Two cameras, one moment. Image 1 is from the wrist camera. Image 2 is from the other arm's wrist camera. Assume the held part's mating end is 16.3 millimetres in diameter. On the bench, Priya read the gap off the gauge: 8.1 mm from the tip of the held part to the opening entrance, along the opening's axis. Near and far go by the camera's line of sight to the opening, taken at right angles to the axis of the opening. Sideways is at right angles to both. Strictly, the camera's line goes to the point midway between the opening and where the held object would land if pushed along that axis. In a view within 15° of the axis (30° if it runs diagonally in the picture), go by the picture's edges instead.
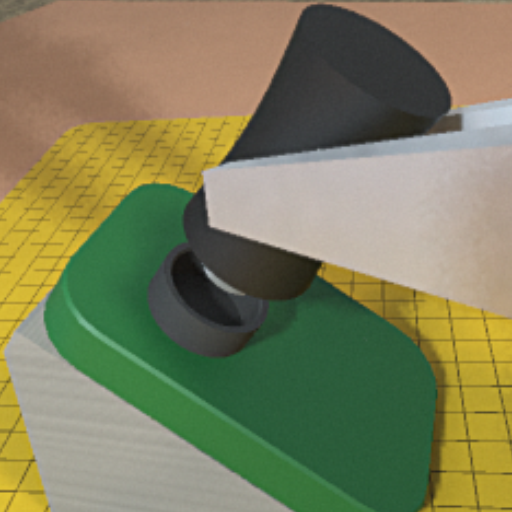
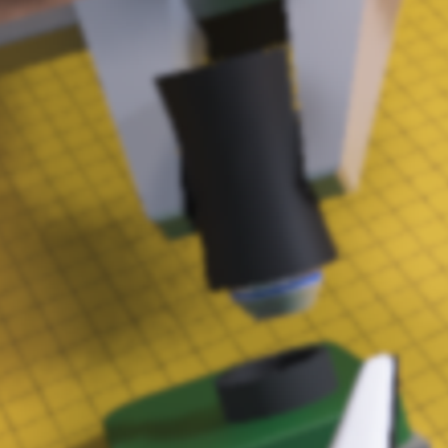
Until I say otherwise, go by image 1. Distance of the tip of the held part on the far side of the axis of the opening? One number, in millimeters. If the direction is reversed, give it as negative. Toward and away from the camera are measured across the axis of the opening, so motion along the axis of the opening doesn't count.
-4.6
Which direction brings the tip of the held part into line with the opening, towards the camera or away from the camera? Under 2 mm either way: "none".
Away
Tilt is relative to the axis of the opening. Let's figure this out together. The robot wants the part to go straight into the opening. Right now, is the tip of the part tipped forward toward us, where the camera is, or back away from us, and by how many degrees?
Back away from us, 2 degrees.
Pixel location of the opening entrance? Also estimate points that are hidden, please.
[217, 285]
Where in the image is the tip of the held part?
[231, 269]
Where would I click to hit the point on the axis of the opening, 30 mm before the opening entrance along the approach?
[305, 161]
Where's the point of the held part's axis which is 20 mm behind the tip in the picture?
[289, 185]
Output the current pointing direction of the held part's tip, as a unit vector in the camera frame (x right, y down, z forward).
[-0.46, 0.70, 0.54]
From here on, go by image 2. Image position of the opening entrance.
[270, 364]
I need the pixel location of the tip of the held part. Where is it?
[282, 311]
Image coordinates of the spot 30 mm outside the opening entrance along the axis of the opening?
[221, 198]
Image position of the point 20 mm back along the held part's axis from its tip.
[255, 200]
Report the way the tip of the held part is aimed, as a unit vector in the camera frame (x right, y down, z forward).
[0.22, 0.97, 0.13]
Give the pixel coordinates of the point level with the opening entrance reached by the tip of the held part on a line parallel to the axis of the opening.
[296, 355]
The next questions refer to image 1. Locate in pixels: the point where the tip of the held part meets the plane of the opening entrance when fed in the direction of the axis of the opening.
[209, 300]
